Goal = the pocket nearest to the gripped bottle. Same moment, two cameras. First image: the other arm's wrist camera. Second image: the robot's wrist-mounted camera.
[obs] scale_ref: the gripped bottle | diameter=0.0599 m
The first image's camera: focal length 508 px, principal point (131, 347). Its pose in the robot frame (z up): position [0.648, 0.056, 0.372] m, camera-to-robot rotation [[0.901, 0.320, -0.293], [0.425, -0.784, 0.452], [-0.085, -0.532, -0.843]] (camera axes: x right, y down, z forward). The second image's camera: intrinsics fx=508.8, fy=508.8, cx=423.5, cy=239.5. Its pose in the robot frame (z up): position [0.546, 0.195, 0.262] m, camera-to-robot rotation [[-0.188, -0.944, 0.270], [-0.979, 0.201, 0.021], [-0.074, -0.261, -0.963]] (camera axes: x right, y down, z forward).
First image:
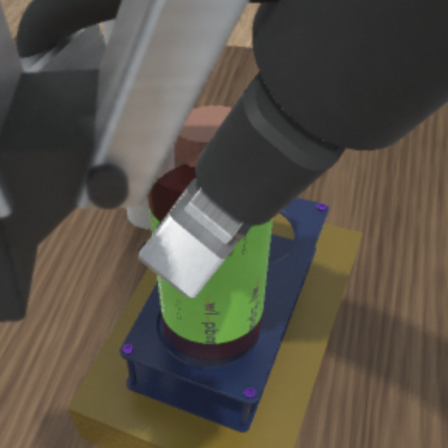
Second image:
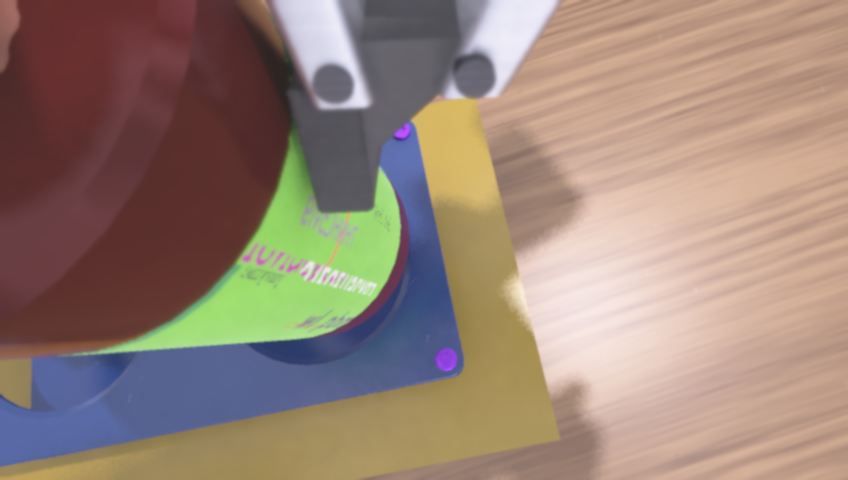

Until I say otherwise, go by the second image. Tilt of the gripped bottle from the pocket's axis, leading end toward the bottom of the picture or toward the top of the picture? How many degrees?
Up, 5.7°
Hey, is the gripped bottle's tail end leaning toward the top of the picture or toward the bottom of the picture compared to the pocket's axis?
Down
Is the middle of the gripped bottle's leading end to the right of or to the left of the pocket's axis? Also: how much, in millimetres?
Right, 4.2 mm
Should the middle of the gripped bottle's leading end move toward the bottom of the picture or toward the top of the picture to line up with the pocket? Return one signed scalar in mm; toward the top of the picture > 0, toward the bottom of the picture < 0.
-4.9
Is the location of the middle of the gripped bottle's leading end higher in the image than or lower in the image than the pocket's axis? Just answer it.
Higher
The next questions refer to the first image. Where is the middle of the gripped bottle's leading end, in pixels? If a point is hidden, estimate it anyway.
(211, 323)
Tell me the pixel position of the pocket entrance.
(207, 323)
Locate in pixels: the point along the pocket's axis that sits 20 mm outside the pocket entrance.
(209, 305)
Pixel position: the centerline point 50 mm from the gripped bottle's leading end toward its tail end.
(211, 263)
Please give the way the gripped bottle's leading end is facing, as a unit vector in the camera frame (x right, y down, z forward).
[0.13, 0.62, 0.78]
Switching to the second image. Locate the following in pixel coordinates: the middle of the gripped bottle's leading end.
(317, 241)
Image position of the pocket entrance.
(311, 262)
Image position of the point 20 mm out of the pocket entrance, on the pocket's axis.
(292, 247)
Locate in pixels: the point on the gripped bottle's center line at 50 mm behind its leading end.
(240, 204)
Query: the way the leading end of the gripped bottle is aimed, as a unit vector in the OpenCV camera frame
[0.13, 0.16, 0.98]
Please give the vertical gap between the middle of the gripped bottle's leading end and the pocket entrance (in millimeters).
9.1 mm
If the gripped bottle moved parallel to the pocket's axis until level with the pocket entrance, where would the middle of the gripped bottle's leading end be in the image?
(324, 248)
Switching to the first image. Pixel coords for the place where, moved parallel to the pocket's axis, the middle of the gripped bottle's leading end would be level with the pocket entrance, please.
(211, 331)
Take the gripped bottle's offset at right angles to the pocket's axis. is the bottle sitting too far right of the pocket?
yes
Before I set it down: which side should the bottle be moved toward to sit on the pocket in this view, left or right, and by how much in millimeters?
Left, 2.4 millimeters
